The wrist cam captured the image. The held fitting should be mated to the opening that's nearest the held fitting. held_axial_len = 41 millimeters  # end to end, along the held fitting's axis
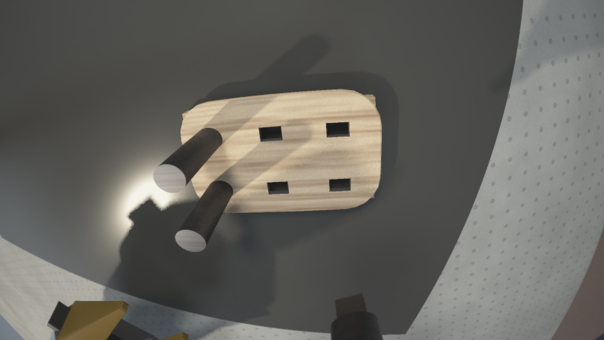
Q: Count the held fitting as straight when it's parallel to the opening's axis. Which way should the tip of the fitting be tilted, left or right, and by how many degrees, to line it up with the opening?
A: Right, 3.7 degrees

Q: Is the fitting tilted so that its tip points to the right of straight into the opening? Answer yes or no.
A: no

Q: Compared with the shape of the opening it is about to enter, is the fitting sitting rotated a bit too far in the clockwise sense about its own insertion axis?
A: No

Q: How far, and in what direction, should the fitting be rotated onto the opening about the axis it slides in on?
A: 13.7 degrees clockwise

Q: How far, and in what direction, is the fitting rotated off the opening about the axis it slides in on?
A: 13.7 degrees counterclockwise

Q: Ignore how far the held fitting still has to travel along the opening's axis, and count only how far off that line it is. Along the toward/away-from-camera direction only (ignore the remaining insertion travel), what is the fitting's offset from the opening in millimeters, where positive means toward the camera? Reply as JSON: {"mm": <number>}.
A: {"mm": -4.8}

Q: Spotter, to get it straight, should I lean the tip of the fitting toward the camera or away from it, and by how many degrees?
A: Toward the camera, 7.2°

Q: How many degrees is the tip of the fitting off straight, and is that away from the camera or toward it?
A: 7.2°, away from the camera
